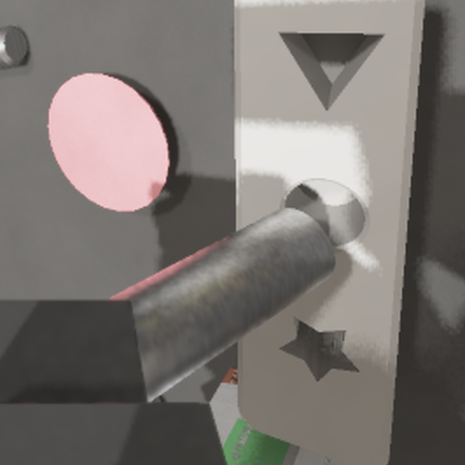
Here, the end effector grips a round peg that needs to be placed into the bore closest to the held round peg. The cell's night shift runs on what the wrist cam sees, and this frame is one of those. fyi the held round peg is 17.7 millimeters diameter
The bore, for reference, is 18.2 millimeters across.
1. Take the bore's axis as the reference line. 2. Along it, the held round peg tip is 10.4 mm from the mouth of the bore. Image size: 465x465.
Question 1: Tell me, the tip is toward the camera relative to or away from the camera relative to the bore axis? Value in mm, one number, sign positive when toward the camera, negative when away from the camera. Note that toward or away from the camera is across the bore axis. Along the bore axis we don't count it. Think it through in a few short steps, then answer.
Tip at (303, 242), bore at (323, 215)
Gap along the axis ≈ 10.4 mm
Pushed straight in, it lands at (307, 220)
Its miss has a component of 7.9 px away from the camera
Scale that way ≈ 3.51 px/mm
Offset = 7.9 / 3.51 = 2.3 mm
Answer: -2.3
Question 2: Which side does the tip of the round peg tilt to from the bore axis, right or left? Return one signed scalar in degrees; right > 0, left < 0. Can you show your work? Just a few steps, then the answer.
Tip at (303, 242)
30 mm back along its center line: (217, 293)
If it were straight, that would be at (287, 327)
The difference has a component of 76.8 px left
At about 5.55 px/mm, that's 76.8 / 5.55 = 13.8 mm
Its tail end leans asin(13.8 / 30) = 27° that way, so its tip points right
Answer: 27
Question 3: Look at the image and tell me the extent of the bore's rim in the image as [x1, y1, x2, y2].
[284, 182, 364, 248]
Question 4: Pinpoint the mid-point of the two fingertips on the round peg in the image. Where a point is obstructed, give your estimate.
(62, 370)
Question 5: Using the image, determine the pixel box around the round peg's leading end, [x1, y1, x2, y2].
[278, 213, 331, 270]
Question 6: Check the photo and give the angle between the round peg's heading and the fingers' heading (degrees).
56
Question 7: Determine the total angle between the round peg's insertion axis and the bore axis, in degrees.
27
